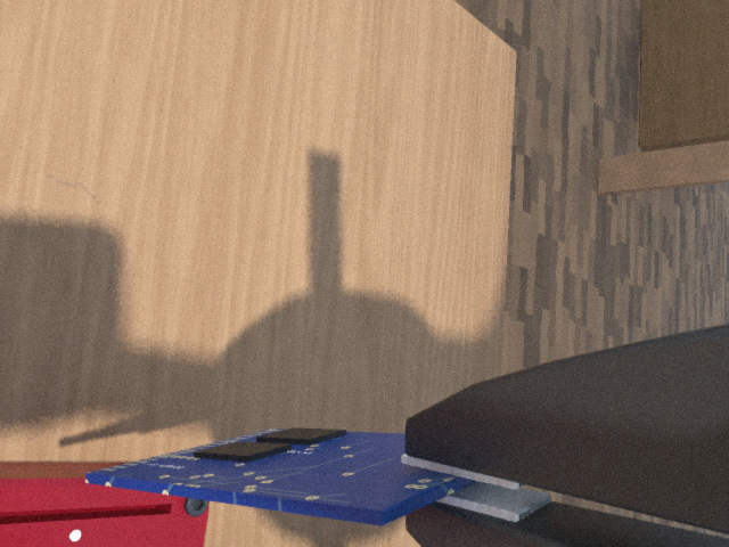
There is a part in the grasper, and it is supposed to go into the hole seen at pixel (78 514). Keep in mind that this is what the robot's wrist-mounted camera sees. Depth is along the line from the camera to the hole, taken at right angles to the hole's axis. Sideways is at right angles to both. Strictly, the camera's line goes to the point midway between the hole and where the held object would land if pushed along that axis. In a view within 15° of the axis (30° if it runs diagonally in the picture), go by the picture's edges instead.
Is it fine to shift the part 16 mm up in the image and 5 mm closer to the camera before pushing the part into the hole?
No. That move goes the wrong way. Tilt the part's rear end 5 degrees down in the image, pivoting on its leading end. Turn it 12 degrees clockwise, as seen from its rear end. Shift the part 16 mm down in the image and 5 mm closer to the camera. Then guide it straight in.
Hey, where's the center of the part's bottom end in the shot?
[189, 452]
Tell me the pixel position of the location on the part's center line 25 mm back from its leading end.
[282, 459]
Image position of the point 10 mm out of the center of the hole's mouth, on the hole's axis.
[105, 525]
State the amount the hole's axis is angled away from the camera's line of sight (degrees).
31
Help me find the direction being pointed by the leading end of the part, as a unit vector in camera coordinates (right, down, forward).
[-0.77, 0.12, 0.63]
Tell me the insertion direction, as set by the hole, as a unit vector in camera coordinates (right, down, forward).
[-0.76, 0.03, 0.65]
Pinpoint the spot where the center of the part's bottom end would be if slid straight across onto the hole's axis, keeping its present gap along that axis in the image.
[131, 535]
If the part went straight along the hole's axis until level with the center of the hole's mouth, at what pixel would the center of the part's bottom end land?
[135, 439]
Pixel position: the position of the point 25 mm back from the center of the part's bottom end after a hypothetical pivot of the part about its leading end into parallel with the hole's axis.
[281, 474]
